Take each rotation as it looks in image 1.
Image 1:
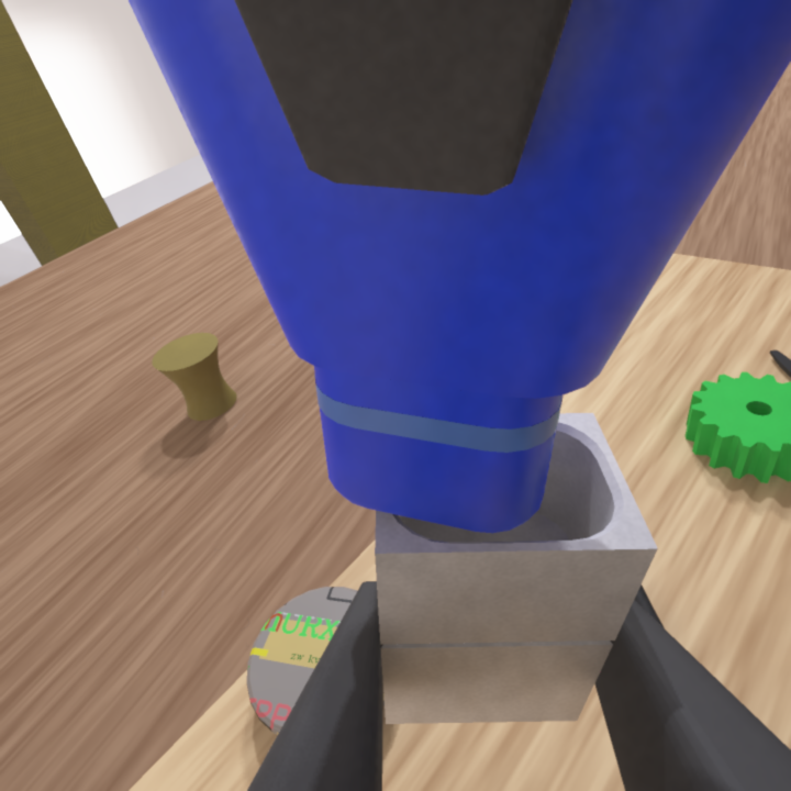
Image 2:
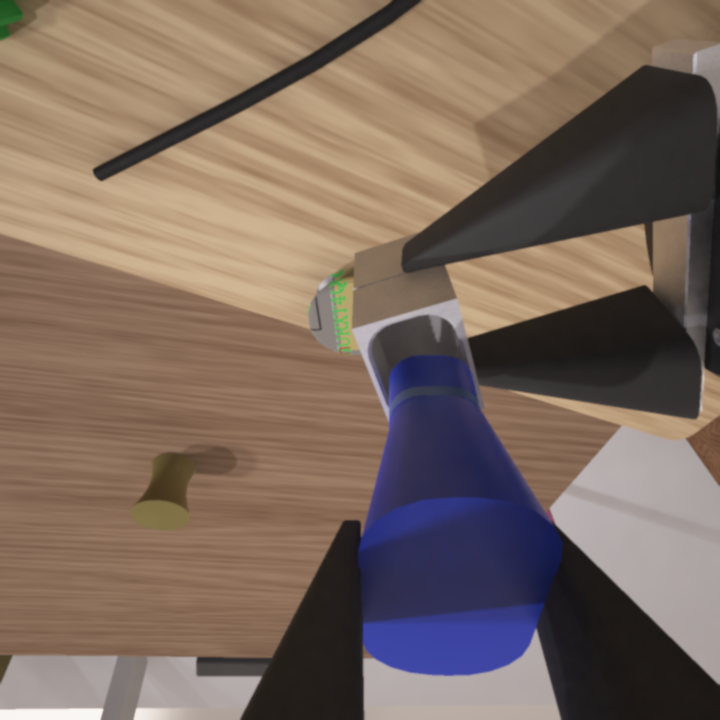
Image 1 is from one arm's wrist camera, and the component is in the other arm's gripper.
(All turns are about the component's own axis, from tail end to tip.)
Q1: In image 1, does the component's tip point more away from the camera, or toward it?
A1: away

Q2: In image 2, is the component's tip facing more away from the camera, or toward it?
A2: away
